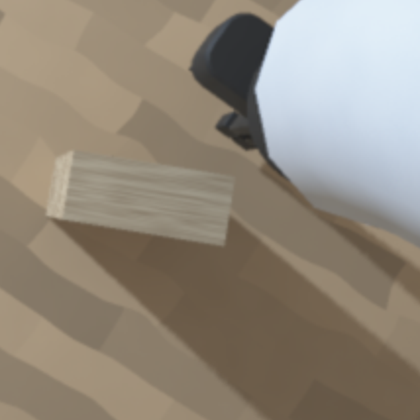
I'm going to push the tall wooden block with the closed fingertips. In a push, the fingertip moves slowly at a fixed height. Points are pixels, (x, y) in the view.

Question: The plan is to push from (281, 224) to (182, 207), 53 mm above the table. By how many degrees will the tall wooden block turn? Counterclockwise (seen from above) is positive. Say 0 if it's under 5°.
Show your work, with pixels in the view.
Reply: In the view, it goes mostly left.
The center of mass is at (131, 198).
The push's line passes through the center of mass.
Pushing left, through the center of mass, slides it with almost no turn.
Answer: 0
